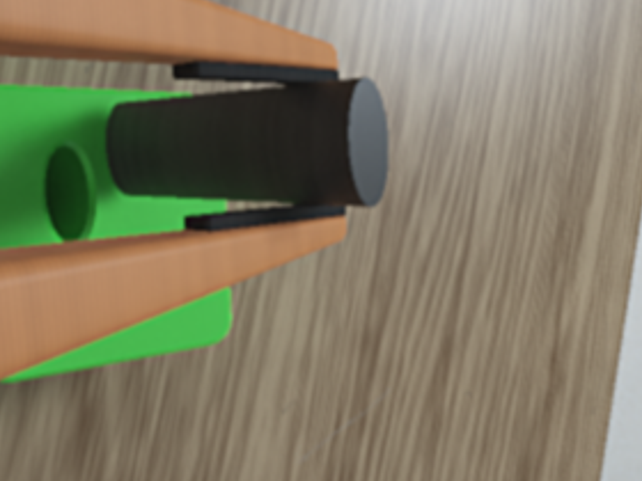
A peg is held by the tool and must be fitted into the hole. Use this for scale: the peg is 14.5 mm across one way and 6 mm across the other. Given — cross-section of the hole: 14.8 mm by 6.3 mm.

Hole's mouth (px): [69, 194]
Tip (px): [124, 149]
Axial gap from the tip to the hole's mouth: 2 mm
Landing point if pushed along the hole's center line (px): [118, 149]
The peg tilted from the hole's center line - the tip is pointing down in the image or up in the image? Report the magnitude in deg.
0 deg
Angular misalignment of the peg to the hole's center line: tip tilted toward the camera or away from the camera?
Toward
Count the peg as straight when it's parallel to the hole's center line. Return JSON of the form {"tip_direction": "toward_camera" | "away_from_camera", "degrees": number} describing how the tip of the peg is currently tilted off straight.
{"tip_direction": "toward_camera", "degrees": 5}
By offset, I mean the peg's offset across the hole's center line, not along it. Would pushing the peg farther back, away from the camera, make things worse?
Yes
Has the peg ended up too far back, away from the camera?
Yes
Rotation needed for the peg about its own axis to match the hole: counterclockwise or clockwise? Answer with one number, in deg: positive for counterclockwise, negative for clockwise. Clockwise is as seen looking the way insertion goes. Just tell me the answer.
-1
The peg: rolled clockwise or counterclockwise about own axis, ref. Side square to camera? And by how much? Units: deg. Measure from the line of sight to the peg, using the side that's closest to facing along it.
0 deg
